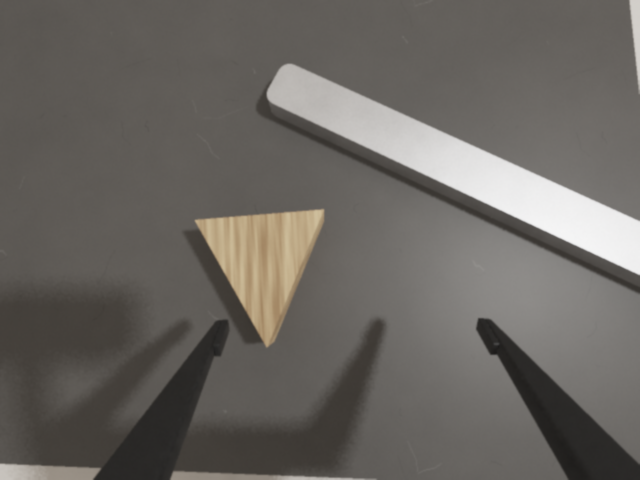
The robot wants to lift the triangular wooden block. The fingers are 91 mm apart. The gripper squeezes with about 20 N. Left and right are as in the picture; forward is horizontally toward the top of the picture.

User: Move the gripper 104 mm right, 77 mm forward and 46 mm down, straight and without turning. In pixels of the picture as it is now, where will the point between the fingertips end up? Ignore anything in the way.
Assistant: (544, 166)

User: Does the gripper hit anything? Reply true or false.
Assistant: true
